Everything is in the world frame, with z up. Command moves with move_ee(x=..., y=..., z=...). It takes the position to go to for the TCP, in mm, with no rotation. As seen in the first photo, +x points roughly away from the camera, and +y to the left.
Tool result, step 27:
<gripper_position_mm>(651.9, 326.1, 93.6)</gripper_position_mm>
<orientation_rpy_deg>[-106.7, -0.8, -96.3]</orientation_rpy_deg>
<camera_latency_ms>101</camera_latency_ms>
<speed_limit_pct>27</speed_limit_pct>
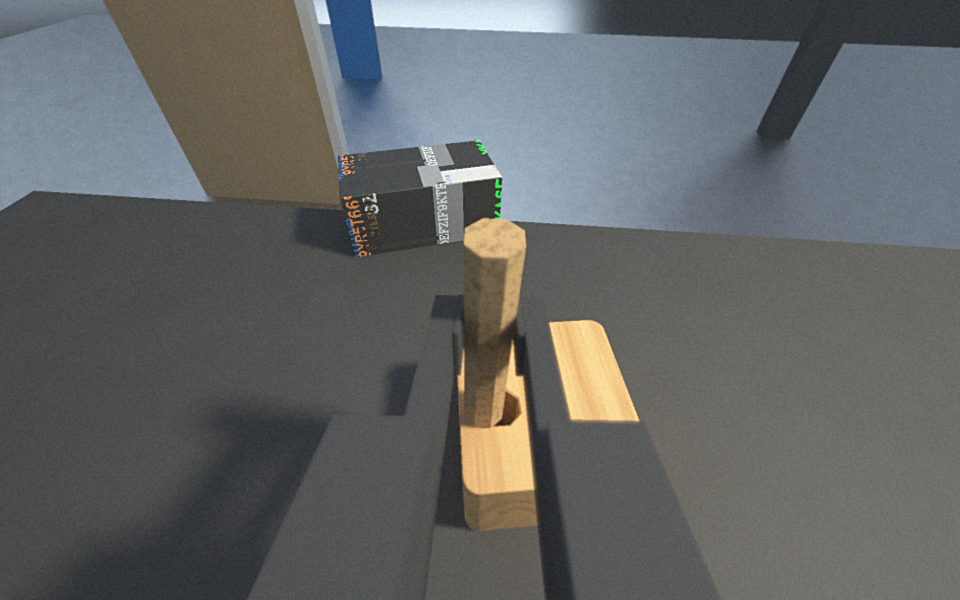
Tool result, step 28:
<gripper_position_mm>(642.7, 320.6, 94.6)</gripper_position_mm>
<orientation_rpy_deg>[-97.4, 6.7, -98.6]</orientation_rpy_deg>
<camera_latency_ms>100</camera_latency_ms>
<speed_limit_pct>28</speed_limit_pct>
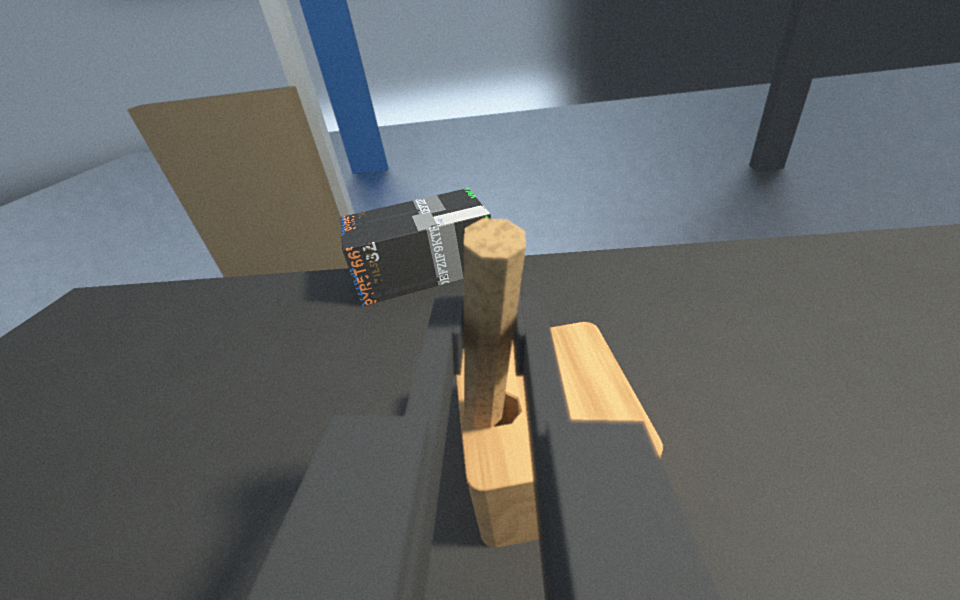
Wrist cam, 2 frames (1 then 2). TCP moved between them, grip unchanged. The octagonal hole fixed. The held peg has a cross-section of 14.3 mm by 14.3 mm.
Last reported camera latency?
100 ms

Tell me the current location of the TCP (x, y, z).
(642.7, 320.6, 94.6)
